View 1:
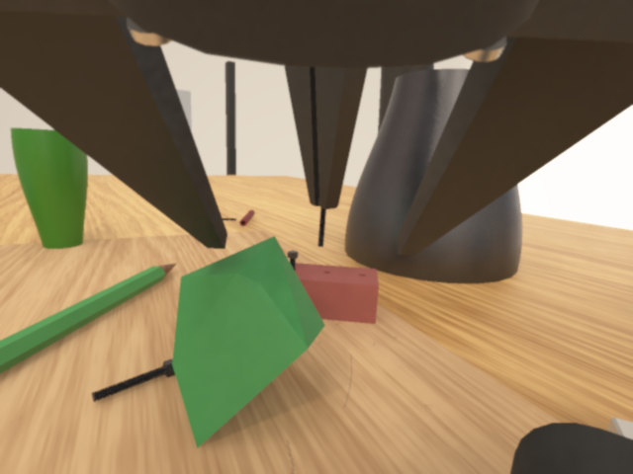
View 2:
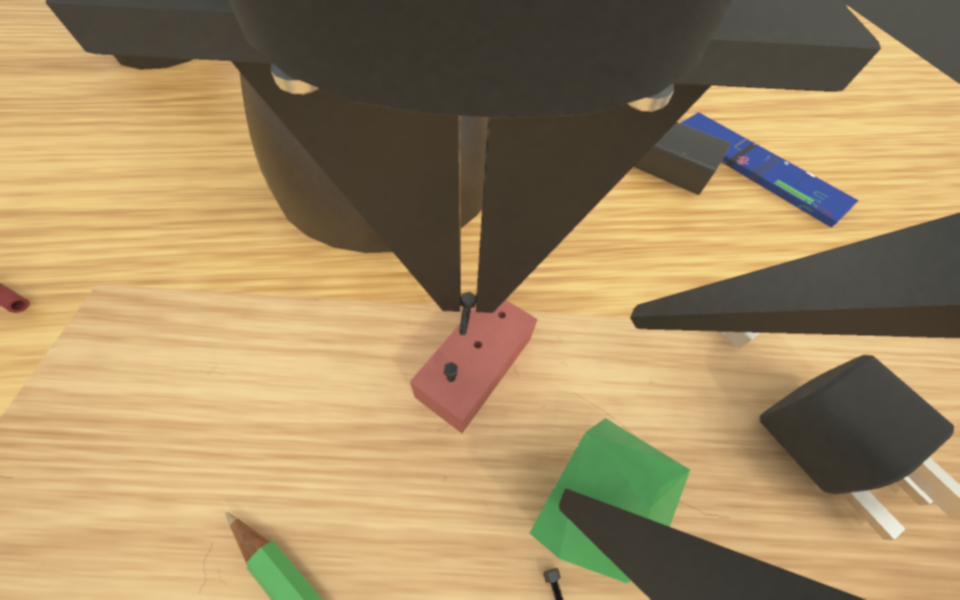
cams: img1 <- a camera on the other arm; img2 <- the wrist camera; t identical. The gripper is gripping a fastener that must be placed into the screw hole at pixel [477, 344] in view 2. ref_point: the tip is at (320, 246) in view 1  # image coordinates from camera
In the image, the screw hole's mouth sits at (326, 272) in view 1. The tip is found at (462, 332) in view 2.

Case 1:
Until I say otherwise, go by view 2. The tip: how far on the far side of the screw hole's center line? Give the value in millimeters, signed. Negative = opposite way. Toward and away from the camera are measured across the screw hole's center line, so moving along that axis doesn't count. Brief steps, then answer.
View 2: tip at (462, 332), screw hole at (477, 344)
View 1: tip at (320, 246), screw hole at (326, 272)
Let g be the gap along the axis, d the offset away from view 2's camera, and s the offset to the right in view 2
s ≈ -5.9 mm
In view 2 it looks 3.9 mm out along the axis: 0.44 g + 0.9 d + 0.04 s = 3.9
In view 1 it looks 12.4 mm out along the axis: 0.95 g + 0.16 d - 0.28 s = 12.4
Solving: g = 11.5 mm, d = -1.0 mm
=> -1.0
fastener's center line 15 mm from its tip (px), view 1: (322, 216)
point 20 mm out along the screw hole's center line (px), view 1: (329, 231)
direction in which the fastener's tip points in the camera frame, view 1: [-0.08, 0.95, 0.30]
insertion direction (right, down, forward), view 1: [-0.05, 0.97, 0.24]
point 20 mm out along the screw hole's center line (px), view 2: (480, 319)
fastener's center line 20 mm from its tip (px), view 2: (467, 303)
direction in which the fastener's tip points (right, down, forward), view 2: [-0.12, 0.53, 0.84]
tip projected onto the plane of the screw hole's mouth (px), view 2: (462, 346)
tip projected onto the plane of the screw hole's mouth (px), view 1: (319, 268)
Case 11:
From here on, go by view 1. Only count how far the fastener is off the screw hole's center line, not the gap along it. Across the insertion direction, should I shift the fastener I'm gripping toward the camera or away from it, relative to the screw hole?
I should shift it toward the camera.
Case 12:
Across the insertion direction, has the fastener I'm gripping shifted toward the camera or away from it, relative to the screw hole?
It has shifted away from the camera.
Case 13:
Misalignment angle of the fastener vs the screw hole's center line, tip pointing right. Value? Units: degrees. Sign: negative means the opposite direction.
-2
